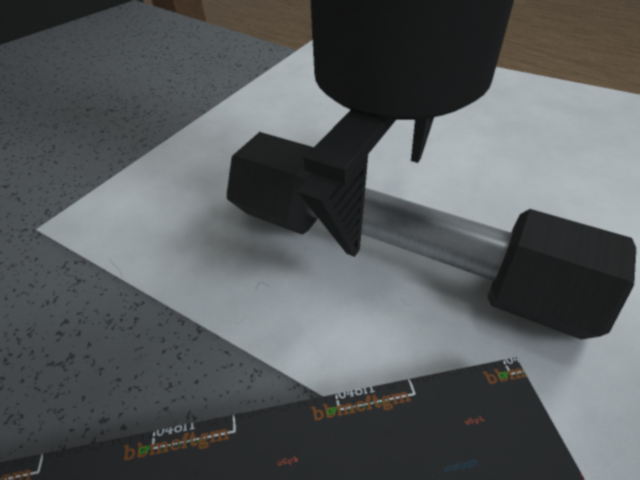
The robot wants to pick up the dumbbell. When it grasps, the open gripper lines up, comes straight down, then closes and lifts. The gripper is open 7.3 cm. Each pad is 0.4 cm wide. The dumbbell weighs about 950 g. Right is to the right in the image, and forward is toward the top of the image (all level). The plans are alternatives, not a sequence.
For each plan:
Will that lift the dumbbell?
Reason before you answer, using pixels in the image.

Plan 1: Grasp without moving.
Open fingertips: [355, 248] and [414, 162]
Their height above the table: 3.0 cm
Way in: clear.
The fingers overlap it by 0.3 cm from their tips.
They meet a corner or a slope.
That's too steep for friction to hold.
Answer: No

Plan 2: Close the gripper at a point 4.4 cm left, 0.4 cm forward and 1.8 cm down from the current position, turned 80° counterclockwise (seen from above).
Open fingertips: [256, 196] and [356, 253]
Their height above the table: 1.2 cm
Way in: a finger hits the dumbbell at [251, 151].
Answer: No
